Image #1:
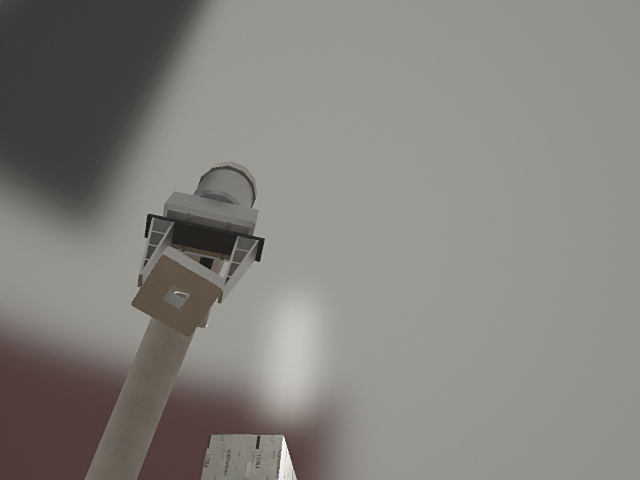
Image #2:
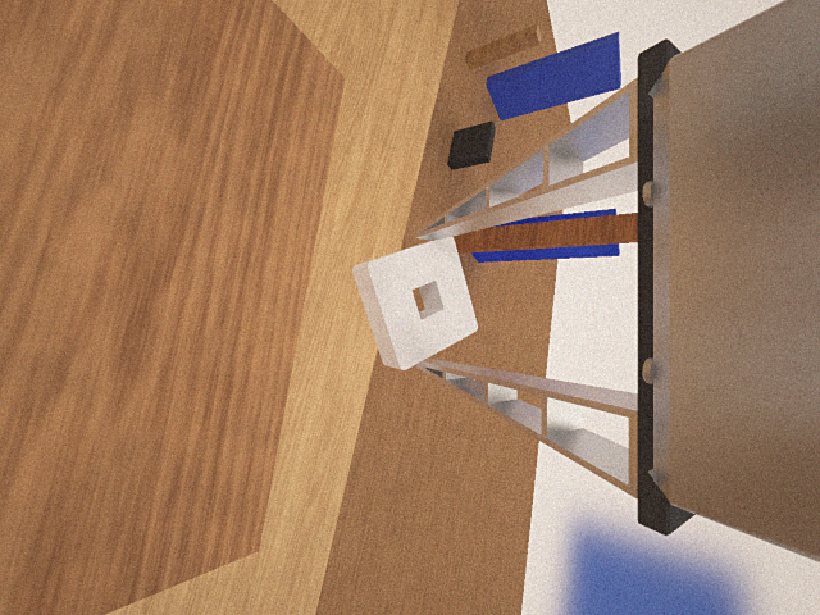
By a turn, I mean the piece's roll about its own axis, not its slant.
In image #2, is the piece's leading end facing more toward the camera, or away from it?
away

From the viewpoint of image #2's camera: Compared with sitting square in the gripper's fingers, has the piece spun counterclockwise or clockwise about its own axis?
counterclockwise

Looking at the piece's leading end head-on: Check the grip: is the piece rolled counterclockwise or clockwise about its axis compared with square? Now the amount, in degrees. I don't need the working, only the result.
clockwise, 21°

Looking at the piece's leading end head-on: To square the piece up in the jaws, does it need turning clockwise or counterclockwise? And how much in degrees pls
counterclockwise, 21°
